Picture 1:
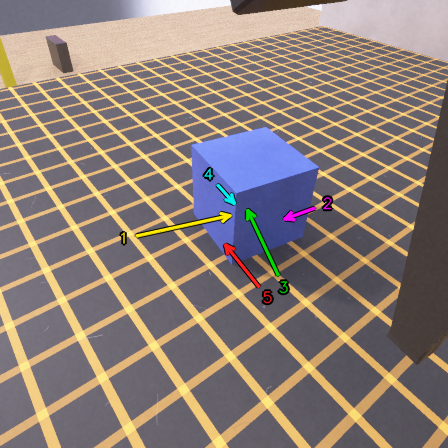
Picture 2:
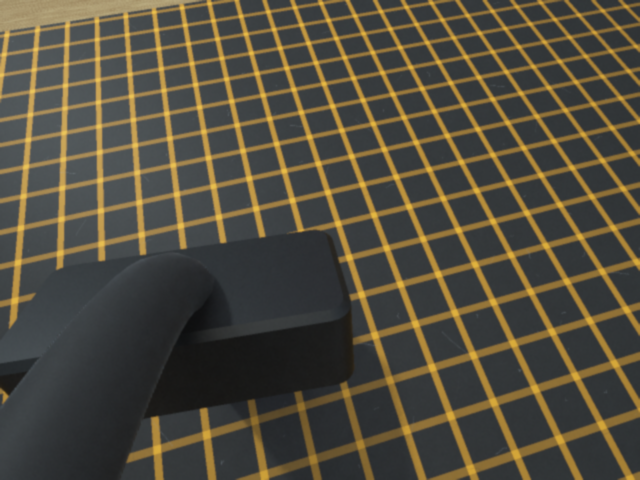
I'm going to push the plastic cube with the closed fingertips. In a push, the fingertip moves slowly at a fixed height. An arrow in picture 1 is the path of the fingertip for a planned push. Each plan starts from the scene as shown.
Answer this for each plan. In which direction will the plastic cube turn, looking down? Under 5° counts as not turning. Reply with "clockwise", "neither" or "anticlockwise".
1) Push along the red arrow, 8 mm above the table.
clockwise
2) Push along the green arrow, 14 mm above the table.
neither
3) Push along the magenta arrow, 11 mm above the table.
clockwise
